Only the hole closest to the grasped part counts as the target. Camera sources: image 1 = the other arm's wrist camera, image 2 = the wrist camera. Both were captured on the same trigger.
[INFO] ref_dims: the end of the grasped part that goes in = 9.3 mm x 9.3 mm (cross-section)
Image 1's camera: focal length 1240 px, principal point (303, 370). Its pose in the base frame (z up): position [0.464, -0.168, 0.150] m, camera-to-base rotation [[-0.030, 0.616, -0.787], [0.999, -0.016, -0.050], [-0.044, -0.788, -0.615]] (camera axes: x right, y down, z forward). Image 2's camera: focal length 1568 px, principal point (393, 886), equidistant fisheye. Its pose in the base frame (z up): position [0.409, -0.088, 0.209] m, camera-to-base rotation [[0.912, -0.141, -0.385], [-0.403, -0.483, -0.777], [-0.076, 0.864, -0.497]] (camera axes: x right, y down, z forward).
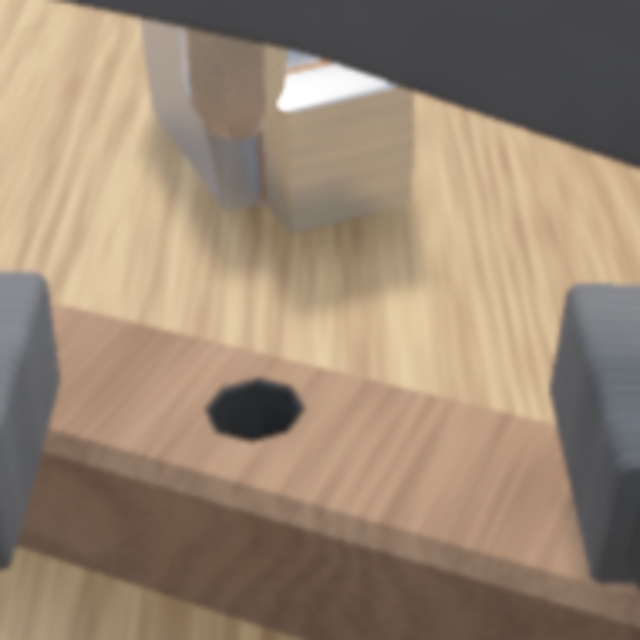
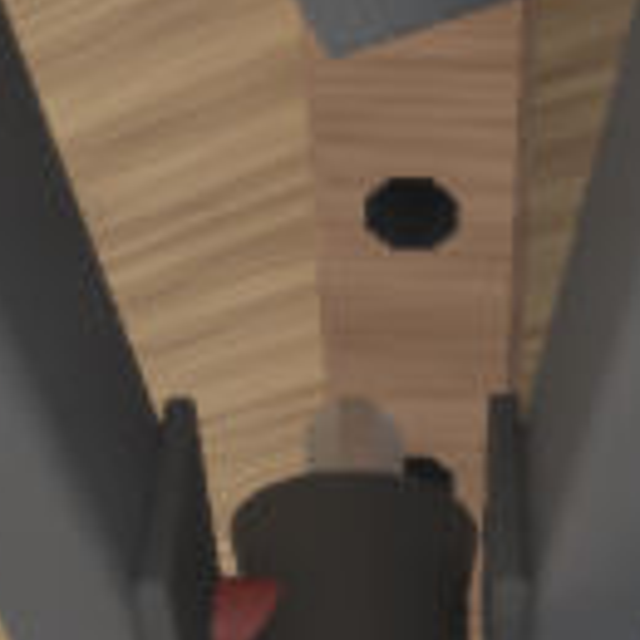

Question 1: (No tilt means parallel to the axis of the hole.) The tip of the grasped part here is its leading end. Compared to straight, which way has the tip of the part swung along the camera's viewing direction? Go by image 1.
Away from the camera
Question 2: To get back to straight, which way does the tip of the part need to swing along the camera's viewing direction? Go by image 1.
Toward the camera
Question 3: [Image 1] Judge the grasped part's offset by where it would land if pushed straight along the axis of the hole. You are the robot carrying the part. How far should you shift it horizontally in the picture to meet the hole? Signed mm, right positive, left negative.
-0.6 mm
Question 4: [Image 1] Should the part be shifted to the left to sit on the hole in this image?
Yes
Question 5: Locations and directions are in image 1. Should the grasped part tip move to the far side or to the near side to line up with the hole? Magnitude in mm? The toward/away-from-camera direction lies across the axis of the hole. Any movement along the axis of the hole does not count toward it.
Near side, 3.9 mm
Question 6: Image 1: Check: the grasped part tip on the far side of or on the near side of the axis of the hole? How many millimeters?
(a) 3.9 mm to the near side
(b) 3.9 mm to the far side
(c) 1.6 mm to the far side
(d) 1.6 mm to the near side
b
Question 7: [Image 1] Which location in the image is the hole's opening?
(254, 409)
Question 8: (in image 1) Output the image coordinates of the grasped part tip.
(236, 122)
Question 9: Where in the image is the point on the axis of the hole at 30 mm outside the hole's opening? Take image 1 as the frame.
(234, 172)
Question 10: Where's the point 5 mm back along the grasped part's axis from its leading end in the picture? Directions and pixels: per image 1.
(234, 78)
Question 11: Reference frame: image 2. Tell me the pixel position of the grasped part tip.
(351, 417)
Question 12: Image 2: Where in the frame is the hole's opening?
(411, 214)
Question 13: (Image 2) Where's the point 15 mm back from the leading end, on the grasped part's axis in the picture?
(354, 513)
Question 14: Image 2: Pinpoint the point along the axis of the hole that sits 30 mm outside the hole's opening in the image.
(391, 386)
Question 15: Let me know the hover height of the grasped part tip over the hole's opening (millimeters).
33.4 mm
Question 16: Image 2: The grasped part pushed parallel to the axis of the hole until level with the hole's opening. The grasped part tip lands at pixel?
(379, 223)
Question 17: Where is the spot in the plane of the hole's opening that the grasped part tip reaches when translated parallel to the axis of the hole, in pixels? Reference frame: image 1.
(258, 387)
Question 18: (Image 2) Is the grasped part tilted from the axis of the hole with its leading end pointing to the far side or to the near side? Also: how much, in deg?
Far side, 7°
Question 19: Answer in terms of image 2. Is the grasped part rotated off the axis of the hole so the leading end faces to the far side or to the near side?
Far side
